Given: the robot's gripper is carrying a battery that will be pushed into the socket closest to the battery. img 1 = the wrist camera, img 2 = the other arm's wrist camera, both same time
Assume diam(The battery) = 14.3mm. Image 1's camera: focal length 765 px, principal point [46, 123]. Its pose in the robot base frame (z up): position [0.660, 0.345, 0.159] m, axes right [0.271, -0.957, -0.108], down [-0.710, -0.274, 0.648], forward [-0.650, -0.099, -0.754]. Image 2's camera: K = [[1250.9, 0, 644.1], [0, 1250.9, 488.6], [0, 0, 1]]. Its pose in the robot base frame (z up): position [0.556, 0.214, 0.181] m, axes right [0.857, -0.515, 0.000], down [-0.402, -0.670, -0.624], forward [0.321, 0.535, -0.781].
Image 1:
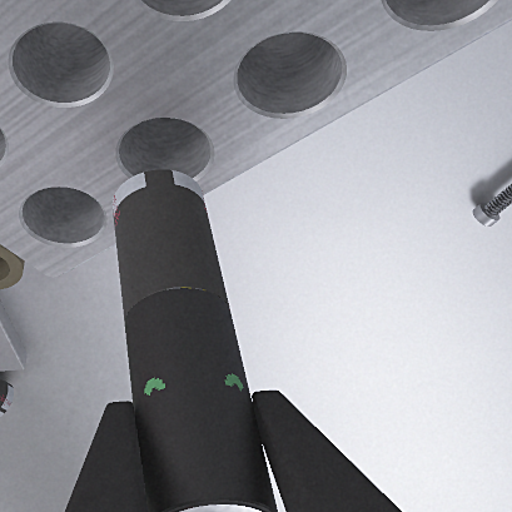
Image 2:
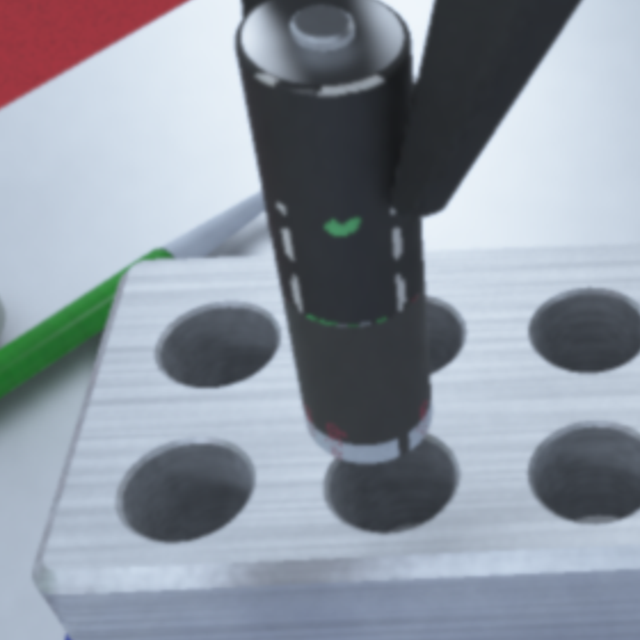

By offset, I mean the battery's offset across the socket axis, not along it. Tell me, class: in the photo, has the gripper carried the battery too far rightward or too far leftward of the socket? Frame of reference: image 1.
It has carried it too far leftward.
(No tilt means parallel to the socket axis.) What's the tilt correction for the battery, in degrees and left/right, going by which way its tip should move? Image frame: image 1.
7° right
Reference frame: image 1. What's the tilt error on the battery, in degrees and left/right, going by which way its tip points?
7° left
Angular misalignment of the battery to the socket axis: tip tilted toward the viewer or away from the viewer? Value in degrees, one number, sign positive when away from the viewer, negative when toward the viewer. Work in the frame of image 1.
1
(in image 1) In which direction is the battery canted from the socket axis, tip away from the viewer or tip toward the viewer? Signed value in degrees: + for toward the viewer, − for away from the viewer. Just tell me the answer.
-1
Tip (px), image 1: [157, 201]
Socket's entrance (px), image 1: [164, 154]
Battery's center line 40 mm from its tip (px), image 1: [198, 443]
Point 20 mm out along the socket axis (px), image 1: [165, 246]
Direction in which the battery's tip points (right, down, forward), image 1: [-0.01, -0.63, 0.78]
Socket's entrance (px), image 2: [391, 479]
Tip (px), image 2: [369, 414]
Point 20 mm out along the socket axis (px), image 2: [362, 363]
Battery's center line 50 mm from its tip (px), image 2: [323, 35]
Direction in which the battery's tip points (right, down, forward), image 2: [-0.10, 0.57, 0.81]
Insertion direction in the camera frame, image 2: [0.00, 0.62, 0.78]
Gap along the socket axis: 1.08 cm
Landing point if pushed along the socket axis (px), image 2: [385, 474]
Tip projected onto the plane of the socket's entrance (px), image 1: [157, 154]
